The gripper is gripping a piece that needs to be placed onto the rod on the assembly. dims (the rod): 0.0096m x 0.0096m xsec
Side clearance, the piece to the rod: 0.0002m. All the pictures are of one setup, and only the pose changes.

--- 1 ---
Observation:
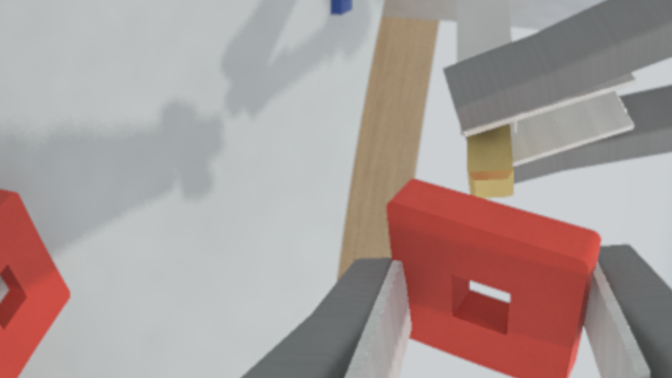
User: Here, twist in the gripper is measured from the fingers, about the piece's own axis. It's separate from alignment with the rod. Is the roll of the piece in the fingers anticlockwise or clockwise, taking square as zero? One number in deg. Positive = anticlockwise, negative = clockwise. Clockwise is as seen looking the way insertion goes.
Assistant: -5

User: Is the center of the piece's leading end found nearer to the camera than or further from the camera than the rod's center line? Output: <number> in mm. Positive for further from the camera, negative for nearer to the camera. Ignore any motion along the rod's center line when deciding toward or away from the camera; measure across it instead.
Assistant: -11.8

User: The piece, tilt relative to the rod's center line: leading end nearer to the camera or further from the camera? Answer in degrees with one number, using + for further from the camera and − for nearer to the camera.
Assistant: 22
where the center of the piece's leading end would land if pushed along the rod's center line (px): (490, 155)

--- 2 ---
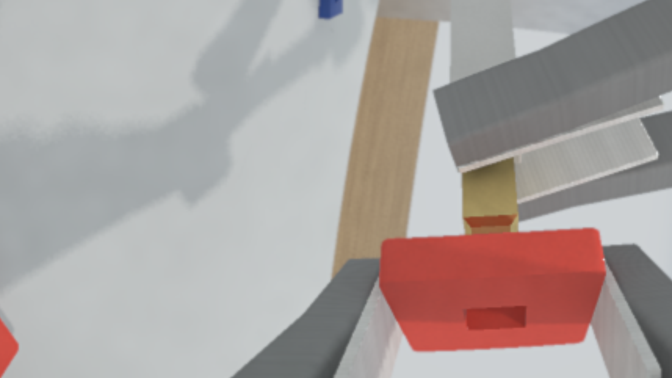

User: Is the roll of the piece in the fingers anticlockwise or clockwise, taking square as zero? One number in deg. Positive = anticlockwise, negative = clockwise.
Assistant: 0

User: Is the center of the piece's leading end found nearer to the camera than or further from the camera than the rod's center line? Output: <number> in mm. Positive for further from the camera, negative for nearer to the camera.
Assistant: 0.0

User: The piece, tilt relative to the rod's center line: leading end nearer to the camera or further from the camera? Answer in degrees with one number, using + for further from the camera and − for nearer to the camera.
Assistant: 0
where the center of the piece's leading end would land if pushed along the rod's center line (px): (491, 236)

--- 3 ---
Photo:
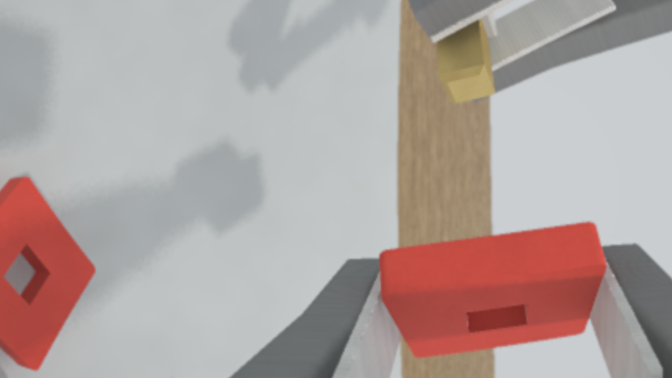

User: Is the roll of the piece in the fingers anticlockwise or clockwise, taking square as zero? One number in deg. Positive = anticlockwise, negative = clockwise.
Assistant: 0

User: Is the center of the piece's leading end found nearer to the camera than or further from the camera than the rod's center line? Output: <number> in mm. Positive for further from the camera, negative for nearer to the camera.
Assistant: 1.5

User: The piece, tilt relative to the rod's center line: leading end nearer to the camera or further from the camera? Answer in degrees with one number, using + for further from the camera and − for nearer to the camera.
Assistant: 1
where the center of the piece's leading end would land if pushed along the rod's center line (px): (472, 93)

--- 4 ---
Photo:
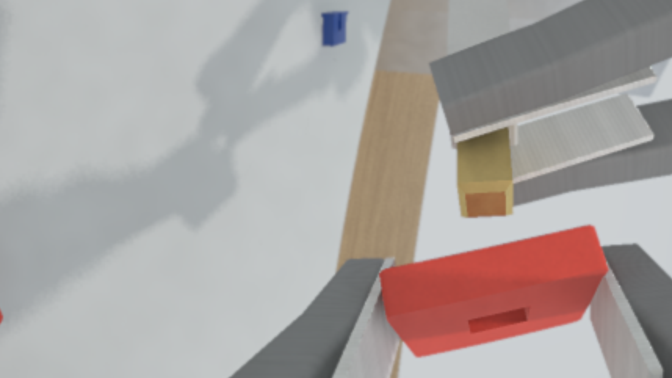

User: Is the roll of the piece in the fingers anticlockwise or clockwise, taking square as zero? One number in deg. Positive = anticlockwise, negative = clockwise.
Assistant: -1

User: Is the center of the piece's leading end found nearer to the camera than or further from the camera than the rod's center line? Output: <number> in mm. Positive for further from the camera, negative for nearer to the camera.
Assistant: 5.1

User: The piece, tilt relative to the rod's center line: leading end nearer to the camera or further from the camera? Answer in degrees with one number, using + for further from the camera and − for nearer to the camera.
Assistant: -13
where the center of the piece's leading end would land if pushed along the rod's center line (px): (487, 222)

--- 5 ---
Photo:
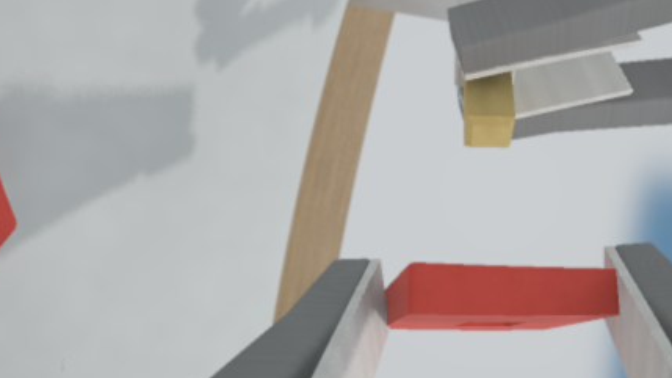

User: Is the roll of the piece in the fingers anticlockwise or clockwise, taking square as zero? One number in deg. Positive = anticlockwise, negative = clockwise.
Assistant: -19

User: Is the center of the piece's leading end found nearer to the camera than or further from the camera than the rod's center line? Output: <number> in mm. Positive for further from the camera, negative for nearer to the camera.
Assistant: -1.1

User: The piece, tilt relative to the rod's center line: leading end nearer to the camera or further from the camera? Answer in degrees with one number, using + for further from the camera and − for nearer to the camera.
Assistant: -16
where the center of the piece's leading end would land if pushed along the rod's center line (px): (482, 133)

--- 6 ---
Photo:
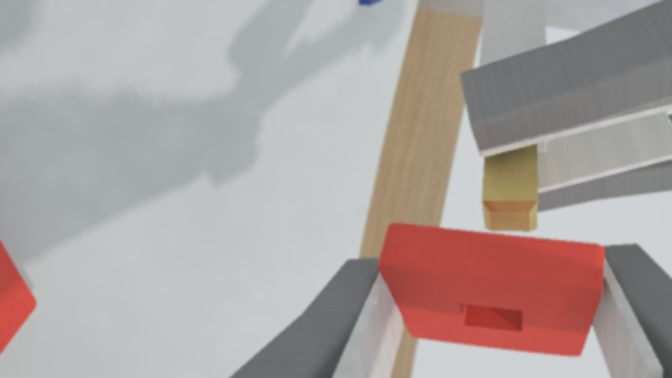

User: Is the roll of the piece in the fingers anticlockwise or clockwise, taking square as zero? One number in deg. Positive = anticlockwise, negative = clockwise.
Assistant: 0

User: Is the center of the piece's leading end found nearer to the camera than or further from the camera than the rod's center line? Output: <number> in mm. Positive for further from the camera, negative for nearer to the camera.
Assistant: 1.5

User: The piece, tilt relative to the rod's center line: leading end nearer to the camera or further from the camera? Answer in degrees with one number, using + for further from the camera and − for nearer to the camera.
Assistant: 0
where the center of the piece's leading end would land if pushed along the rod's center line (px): (499, 226)

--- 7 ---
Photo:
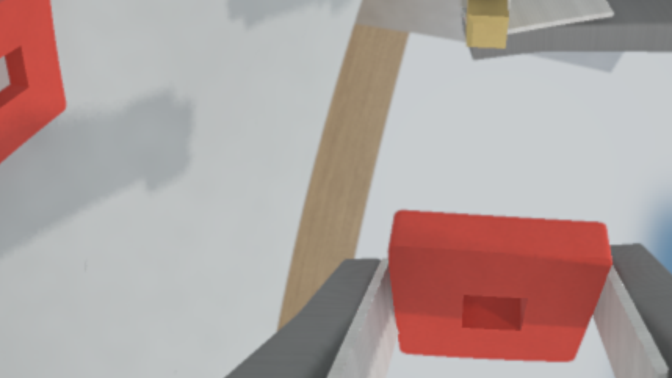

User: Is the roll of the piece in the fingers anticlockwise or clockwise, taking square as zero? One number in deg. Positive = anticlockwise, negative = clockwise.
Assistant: -7

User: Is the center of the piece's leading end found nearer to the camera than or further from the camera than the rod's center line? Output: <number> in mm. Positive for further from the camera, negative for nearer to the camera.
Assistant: 2.6

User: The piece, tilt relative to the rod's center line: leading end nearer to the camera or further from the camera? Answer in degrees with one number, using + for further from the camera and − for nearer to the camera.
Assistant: 8
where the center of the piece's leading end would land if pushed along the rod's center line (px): (487, 44)

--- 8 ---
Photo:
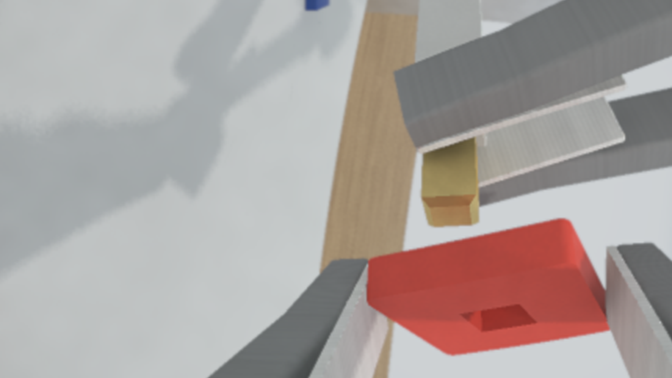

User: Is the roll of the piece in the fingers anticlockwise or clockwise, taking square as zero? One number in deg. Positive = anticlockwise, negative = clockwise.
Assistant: 18

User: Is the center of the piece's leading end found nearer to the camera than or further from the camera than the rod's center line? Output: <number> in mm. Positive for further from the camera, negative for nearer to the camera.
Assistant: 1.8

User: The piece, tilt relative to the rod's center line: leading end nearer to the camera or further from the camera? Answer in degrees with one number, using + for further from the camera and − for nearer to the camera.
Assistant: -1
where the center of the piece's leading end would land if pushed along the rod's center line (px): (494, 220)
